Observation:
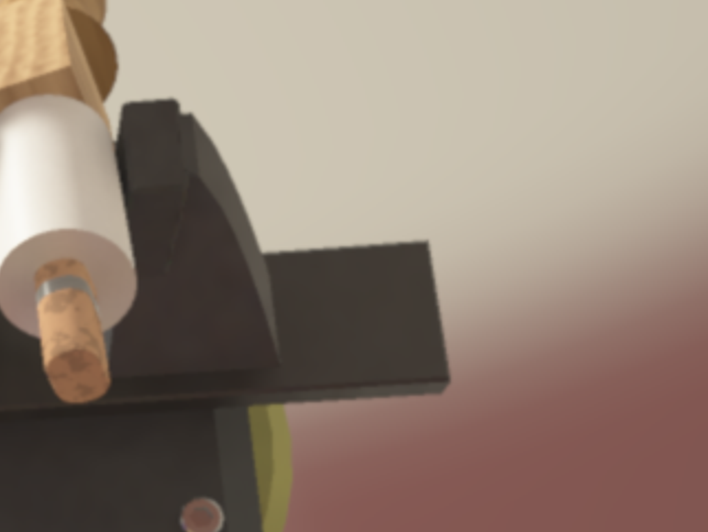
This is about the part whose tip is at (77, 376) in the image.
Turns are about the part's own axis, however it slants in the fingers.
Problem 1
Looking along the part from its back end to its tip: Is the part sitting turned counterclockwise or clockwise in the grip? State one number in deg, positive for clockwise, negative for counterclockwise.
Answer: 16.7
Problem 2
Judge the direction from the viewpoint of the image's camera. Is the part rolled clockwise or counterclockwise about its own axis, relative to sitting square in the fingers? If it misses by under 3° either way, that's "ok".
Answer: Counterclockwise
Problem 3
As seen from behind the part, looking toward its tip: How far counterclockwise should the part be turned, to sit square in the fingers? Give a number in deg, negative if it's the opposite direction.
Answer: 16.7
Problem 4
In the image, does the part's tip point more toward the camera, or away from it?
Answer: Toward
